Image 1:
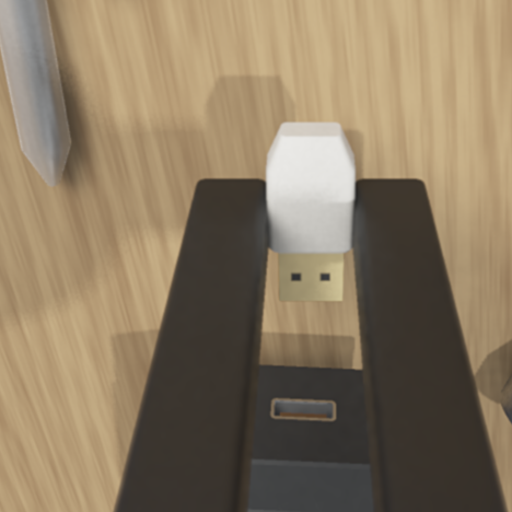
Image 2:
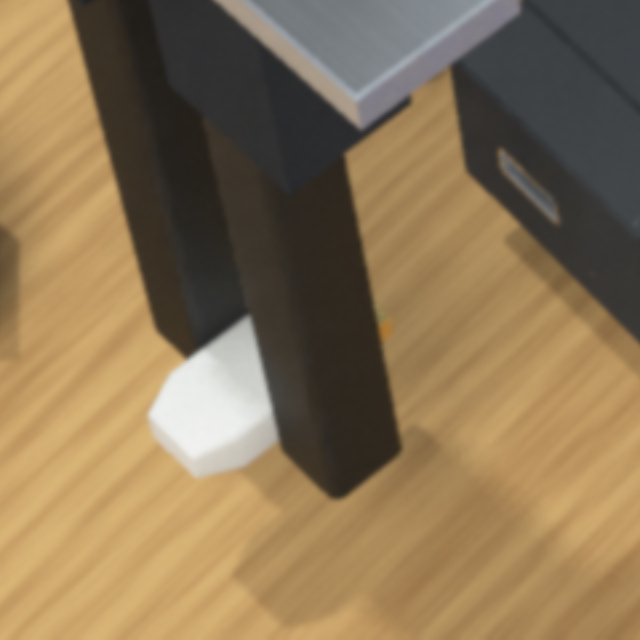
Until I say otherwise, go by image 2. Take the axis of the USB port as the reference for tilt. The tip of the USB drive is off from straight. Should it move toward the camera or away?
toward
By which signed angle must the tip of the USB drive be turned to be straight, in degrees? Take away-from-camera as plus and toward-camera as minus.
-2°
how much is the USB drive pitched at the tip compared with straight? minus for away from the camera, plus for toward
-2°
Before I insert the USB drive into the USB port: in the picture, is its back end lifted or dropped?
Dropped
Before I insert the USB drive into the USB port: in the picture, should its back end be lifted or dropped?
Lifted
